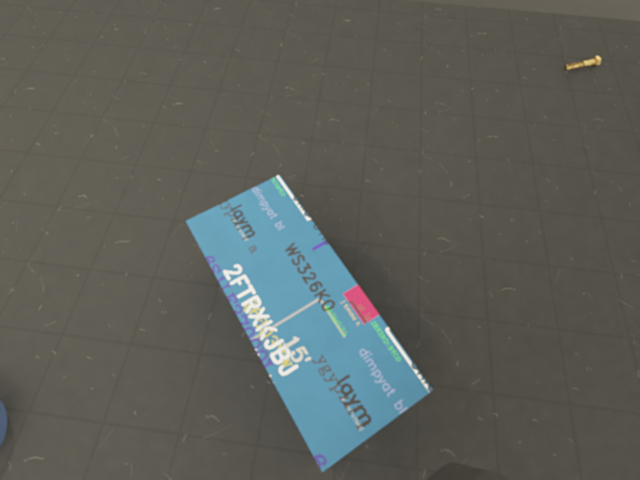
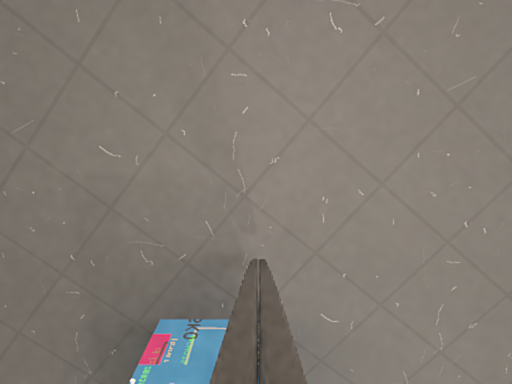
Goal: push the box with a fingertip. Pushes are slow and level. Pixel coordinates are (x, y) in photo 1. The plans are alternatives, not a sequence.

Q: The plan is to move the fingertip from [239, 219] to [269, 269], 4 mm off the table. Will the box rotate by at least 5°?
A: No

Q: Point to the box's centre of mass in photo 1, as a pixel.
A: [299, 314]

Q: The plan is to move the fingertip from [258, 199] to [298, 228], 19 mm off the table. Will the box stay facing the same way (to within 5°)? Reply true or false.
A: false

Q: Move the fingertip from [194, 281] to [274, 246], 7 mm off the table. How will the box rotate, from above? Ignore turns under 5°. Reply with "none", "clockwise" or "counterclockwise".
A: clockwise

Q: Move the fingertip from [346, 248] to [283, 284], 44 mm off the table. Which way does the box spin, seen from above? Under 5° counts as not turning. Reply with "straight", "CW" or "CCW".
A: CCW

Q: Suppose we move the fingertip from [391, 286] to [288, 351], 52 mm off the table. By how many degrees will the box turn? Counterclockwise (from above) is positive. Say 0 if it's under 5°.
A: -33

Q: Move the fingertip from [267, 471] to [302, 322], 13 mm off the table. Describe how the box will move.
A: It slides, and turns counterclockwise by about 15° (seen from above).

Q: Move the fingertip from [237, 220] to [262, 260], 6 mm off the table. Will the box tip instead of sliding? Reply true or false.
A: false

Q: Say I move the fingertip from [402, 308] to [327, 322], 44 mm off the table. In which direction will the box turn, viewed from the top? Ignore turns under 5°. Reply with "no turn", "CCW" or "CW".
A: CW

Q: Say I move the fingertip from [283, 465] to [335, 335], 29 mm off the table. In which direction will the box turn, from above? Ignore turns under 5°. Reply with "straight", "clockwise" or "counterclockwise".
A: counterclockwise

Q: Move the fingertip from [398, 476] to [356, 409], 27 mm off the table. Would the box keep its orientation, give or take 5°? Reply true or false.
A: true

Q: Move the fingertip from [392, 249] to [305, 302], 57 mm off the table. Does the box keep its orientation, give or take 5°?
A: Yes
